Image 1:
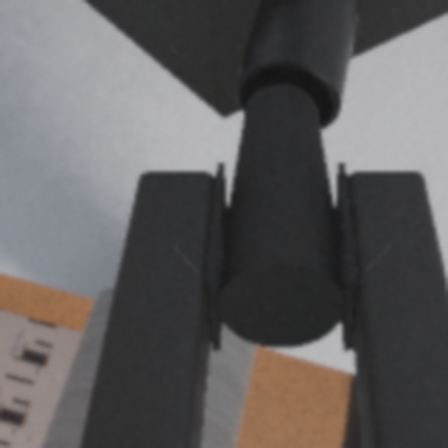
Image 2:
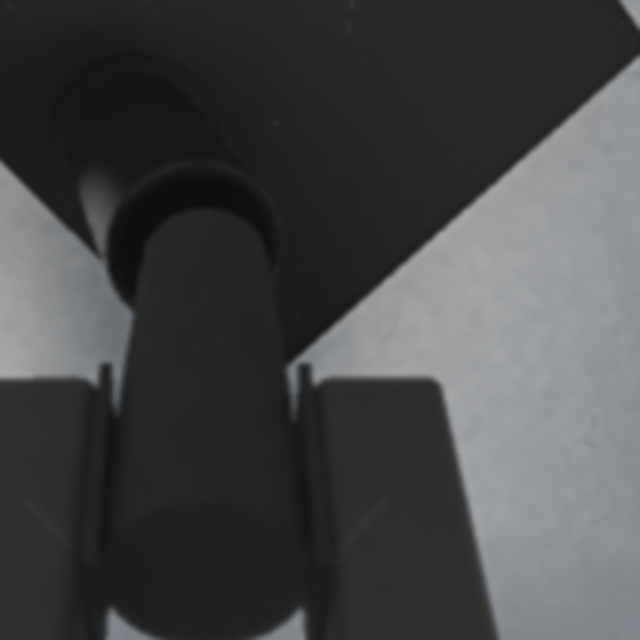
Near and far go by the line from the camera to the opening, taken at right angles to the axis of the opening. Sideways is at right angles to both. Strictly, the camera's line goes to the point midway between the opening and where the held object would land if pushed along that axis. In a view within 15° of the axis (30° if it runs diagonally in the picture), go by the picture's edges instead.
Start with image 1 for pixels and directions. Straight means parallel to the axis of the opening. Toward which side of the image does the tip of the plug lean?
Left

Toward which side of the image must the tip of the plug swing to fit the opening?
Right

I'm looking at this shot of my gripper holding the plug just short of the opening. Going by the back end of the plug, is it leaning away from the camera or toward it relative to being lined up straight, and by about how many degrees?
Toward the camera, 15.9°

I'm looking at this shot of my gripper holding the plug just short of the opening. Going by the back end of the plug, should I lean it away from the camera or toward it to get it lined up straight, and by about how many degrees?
Away from the camera, 15.9°

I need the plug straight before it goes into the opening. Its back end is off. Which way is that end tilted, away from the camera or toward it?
Toward the camera.
